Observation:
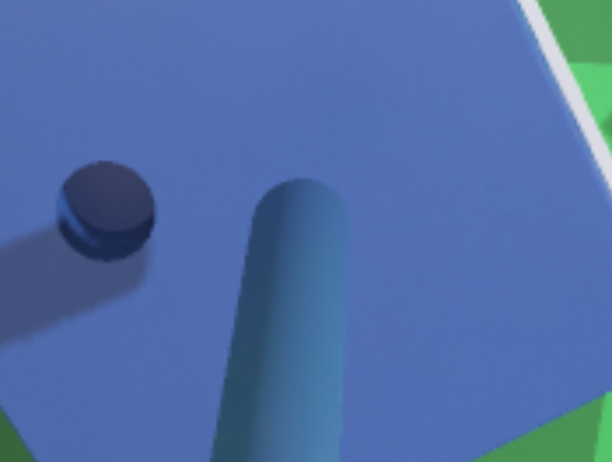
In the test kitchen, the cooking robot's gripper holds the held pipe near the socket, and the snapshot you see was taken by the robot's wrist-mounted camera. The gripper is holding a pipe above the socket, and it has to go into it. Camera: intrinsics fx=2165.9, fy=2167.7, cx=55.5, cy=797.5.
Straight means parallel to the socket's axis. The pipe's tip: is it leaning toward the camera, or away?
toward

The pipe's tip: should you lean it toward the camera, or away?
away

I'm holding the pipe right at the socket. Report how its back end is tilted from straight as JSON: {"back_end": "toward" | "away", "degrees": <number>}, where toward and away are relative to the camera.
{"back_end": "away", "degrees": 2}

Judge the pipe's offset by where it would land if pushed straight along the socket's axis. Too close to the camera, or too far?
Too close.

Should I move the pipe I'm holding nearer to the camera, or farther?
I should move it farther.

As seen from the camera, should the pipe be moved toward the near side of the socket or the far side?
far

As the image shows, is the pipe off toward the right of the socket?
Yes

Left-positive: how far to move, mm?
20.5 mm

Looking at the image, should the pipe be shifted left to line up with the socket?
Yes
